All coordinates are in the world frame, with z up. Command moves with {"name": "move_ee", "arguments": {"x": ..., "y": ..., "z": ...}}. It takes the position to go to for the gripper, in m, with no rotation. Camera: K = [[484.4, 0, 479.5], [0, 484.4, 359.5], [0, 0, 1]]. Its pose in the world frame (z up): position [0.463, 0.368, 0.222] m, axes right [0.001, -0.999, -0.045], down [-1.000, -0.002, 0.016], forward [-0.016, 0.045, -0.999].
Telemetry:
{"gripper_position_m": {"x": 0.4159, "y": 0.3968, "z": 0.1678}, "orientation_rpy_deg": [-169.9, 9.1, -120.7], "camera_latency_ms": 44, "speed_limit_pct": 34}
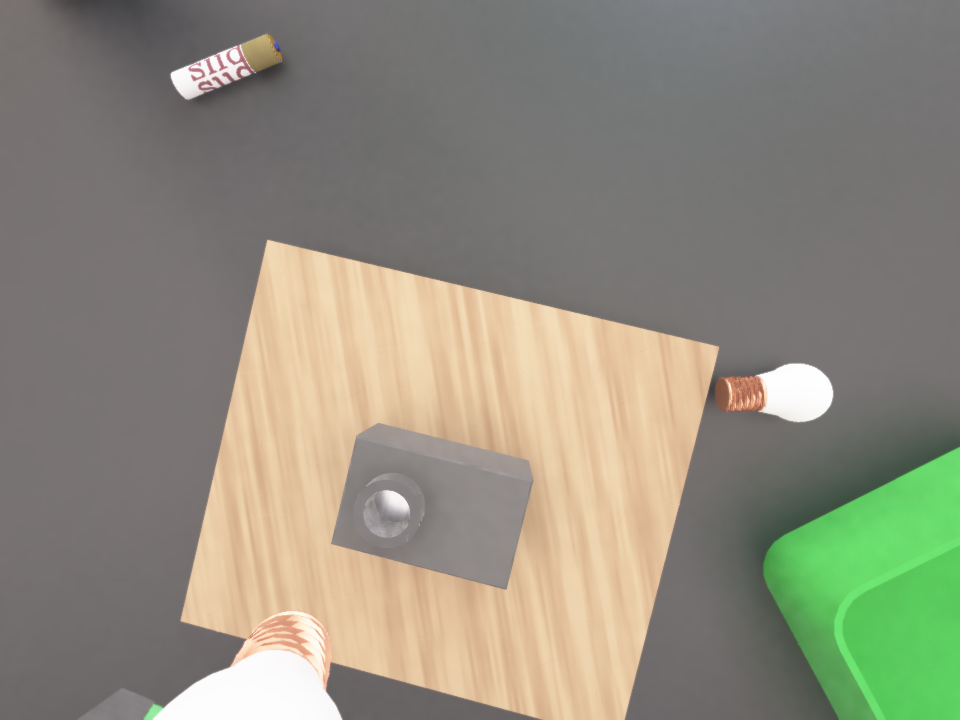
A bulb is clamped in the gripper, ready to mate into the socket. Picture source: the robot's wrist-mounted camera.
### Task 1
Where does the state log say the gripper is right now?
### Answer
{"x": 0.4159, "y": 0.3968, "z": 0.1678}
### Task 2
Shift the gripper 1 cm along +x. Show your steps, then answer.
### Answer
Now at {"x": 0.4159, "y": 0.3968, "z": 0.1678}
Move by {"x": 0.0100, "y": 0.0000, "z": 0.0000}
x: 0.4159 + 0.0100 = 0.4259
y: 0.3968 + 0.0000 = 0.3968
z: 0.1678 + 0.0000 = 0.1678
Answer: {"name": "move_ee", "arguments": {"x": 0.4259, "y": 0.3968, "z": 0.1678}}
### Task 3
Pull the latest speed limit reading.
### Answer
34%
